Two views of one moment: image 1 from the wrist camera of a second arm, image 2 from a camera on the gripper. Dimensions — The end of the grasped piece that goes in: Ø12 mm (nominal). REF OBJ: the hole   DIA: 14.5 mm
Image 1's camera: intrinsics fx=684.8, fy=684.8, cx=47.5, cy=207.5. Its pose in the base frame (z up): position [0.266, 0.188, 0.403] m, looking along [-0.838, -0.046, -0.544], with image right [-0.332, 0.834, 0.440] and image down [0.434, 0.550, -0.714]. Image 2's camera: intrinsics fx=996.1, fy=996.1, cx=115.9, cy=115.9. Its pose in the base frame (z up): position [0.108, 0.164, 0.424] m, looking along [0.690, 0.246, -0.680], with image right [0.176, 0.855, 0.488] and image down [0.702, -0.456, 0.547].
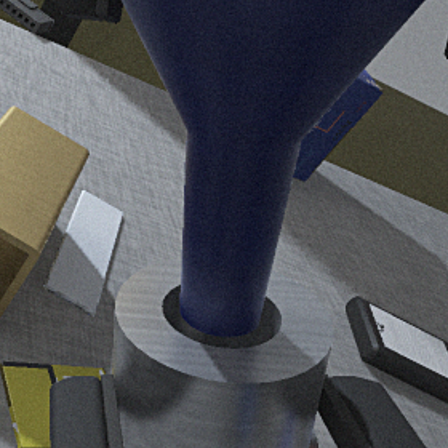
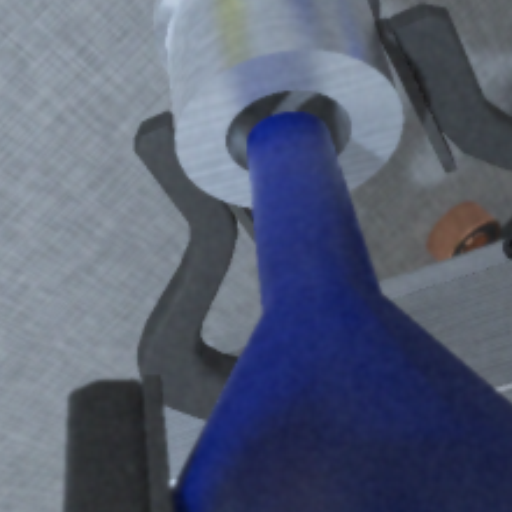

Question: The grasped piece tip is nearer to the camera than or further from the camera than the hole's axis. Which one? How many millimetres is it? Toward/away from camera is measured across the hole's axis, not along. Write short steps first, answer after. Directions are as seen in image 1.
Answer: Image 1: leading end at (219, 312), hole at (220, 311)
Image 2: leading end at (287, 141), hole at (288, 136)
Let g be the gap along the axis, d the offset away from image 1's camera, and s the offset to the right in image 1
s ≈ -0.2 mm
In image 1 it looks -0.2 mm out along the axis: 0.82 g + 0.57 d = -0.2
In image 2 it looks 0.6 mm out along the axis: 0.73 g - 0.69 d + 0.02 s = 0.6
Solving: g = 0.2 mm, d = -0.7 mm
Final answer: 0.7 mm nearer

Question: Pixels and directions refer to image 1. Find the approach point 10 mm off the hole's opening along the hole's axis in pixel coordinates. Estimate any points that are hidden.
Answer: (229, 241)

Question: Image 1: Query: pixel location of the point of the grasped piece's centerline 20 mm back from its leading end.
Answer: (239, 163)

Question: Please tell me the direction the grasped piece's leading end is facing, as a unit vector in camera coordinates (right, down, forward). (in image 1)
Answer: [0.01, 0.89, 0.45]

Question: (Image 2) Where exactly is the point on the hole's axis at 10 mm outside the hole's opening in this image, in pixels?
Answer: (301, 201)

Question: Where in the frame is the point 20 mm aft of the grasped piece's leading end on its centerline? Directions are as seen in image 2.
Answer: (317, 281)

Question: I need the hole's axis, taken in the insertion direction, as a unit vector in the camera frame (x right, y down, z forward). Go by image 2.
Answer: [-0.02, -0.70, 0.72]

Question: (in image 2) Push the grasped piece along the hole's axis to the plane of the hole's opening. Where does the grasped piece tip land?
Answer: (287, 140)

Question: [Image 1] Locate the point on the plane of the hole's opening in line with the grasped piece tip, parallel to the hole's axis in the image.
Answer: (219, 314)
